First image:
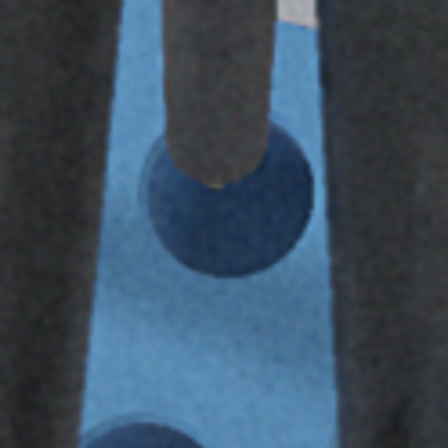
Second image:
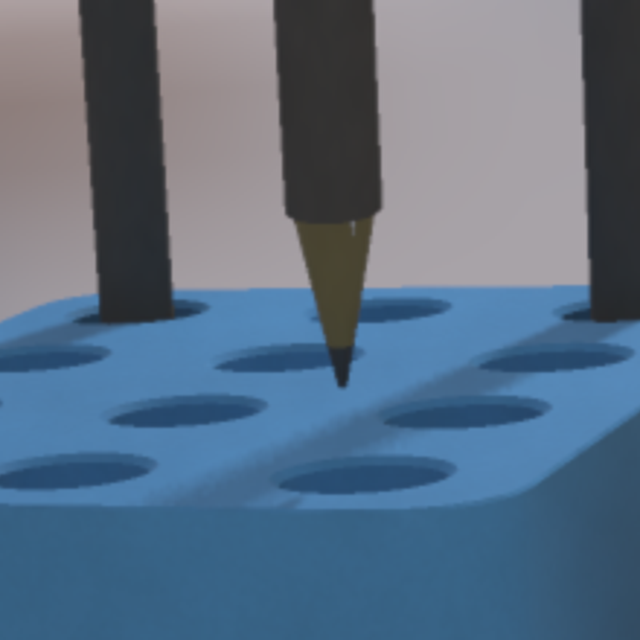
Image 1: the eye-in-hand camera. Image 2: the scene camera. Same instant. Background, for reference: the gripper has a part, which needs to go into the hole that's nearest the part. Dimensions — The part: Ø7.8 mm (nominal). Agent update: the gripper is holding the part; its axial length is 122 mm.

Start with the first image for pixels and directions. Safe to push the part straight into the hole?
Not yet. Tilt the part's tail end 9.9° to the left, pivoting on its lower end. Then slide it straight in.
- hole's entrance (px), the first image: [229, 191]
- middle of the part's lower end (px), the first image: [215, 185]
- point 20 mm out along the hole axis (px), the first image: [186, 128]
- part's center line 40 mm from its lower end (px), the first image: [218, 31]
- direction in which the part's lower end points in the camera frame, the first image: [0.02, 0.41, 0.91]
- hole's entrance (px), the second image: [362, 474]
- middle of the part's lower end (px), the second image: [342, 386]
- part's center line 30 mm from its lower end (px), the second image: [324, 21]
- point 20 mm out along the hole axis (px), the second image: [350, 228]
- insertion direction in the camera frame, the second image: [0.08, 0.96, 0.28]
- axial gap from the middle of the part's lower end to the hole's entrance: 0.0073 m
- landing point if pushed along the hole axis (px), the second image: [347, 475]
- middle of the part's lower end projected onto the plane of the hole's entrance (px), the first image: [230, 207]
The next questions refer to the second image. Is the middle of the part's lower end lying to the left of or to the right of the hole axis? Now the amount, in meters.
left, 0.0013 m
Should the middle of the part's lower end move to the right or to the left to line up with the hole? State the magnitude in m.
right, 0.0013 m
